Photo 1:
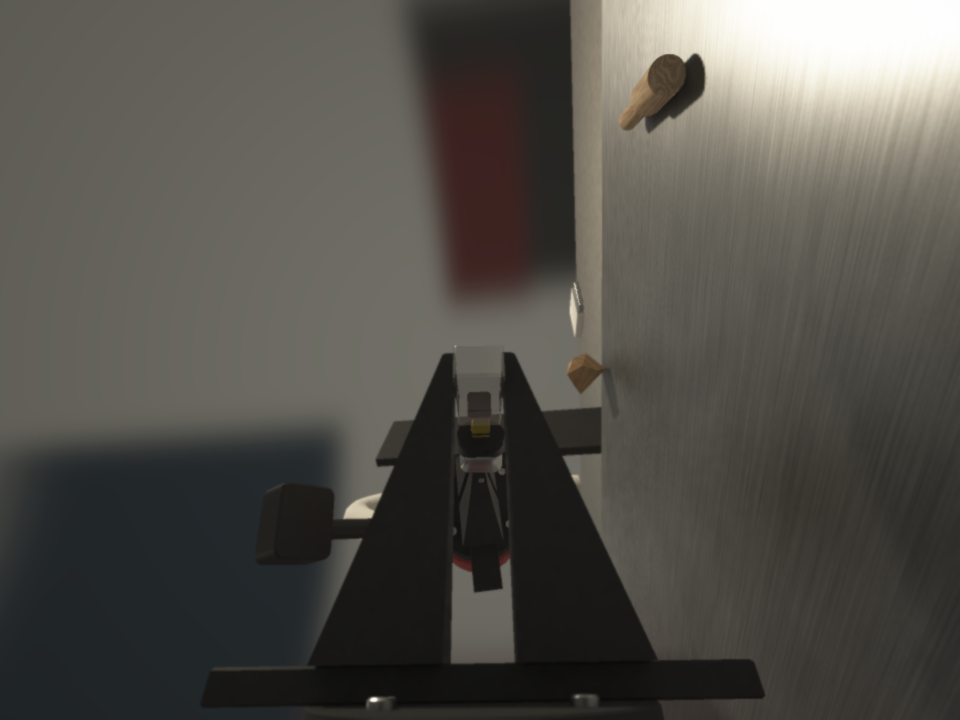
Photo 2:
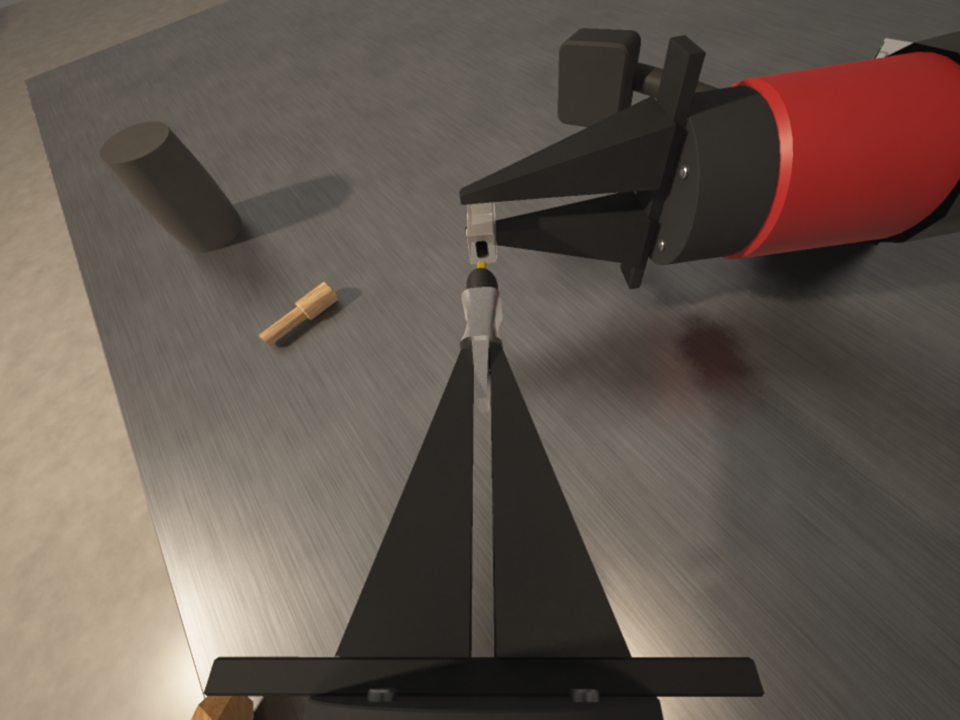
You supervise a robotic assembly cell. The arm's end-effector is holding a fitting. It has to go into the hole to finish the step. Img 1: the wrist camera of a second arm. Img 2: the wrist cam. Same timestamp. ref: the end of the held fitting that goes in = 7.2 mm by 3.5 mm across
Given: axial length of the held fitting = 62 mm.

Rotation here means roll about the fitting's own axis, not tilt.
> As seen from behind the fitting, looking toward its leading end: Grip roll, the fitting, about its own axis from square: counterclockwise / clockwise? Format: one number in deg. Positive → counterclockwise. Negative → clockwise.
6
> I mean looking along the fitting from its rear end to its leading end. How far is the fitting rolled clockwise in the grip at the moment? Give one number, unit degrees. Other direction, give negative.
-6
